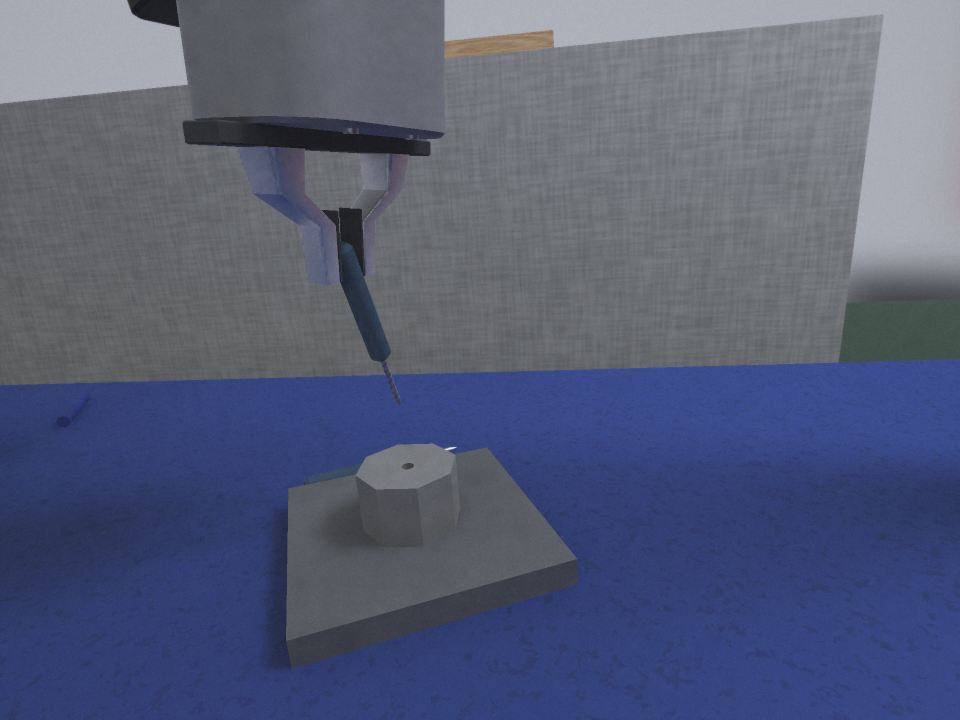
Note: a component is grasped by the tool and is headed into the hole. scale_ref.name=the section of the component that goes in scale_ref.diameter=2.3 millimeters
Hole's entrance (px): [407, 466]
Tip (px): [400, 405]
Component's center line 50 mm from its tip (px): [365, 314]
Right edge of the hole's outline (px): [414, 465]
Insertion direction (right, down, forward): [0.07, 0.96, 0.29]
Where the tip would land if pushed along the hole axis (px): [403, 428]

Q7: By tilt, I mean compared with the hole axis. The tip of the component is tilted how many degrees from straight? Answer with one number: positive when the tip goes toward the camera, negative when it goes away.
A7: -19°

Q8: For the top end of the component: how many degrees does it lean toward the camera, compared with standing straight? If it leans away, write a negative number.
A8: +19°

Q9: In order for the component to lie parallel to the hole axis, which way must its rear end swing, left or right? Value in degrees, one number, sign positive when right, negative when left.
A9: 11

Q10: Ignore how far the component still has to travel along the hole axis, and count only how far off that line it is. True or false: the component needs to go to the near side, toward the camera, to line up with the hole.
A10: True

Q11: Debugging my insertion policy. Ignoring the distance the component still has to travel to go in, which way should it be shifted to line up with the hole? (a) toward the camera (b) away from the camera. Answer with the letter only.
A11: a
